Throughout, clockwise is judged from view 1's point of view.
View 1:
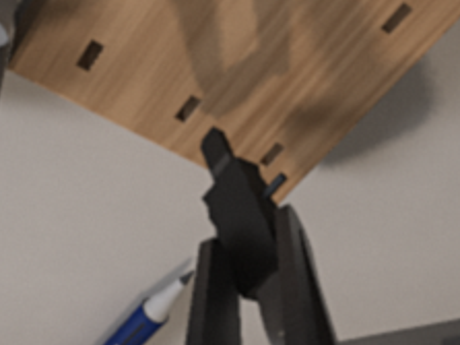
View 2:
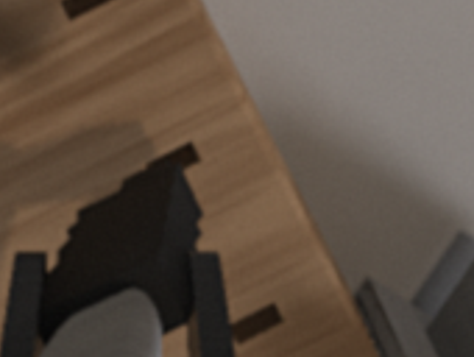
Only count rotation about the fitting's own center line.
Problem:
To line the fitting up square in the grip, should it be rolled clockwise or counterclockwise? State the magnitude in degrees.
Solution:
26.1° clockwise
